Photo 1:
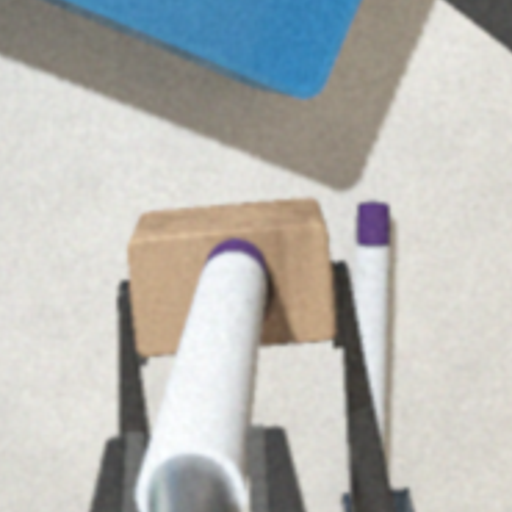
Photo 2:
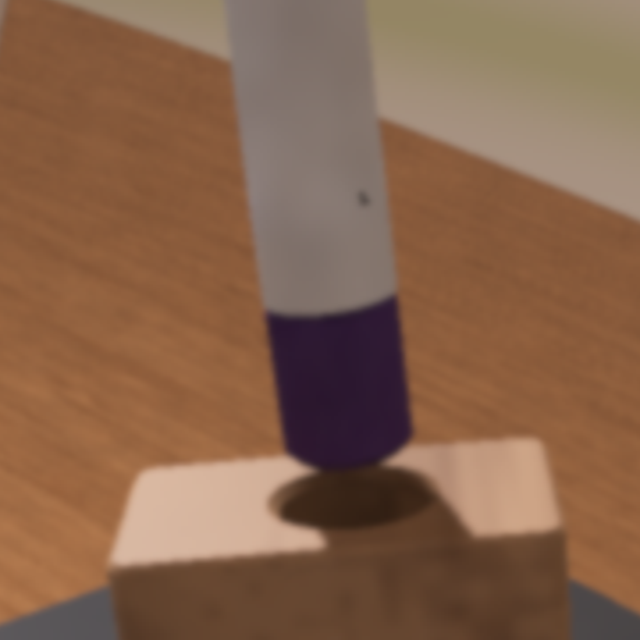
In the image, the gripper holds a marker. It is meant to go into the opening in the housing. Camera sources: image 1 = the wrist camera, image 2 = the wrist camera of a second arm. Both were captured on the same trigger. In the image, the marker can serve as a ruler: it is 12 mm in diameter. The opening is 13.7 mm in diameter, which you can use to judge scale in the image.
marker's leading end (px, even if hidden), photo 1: (236, 267)
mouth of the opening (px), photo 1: (239, 291)
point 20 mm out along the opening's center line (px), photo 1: (239, 315)
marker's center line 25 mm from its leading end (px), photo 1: (230, 297)
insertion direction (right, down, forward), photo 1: [-0.10, -0.32, 0.94]
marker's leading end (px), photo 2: (350, 450)
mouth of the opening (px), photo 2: (353, 495)
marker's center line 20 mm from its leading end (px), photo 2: (323, 240)
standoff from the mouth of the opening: 2.4 mm
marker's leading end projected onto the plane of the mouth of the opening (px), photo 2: (352, 475)
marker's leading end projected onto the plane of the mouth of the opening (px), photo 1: (236, 265)

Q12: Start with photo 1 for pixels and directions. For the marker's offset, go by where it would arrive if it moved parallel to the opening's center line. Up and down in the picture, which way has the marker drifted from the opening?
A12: Up

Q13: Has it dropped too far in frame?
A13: No

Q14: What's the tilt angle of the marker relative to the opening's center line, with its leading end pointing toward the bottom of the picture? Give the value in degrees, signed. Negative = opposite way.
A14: 0

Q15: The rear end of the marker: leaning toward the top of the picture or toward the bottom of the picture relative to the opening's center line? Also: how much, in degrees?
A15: 0 deg

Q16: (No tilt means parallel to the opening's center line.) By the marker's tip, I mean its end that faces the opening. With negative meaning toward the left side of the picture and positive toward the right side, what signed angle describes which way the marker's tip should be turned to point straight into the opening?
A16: -2°

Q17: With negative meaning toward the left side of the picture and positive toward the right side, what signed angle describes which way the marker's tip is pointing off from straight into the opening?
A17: +2°

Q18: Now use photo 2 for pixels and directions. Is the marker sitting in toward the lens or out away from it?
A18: out

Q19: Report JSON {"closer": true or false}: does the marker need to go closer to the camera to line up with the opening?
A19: {"closer": true}
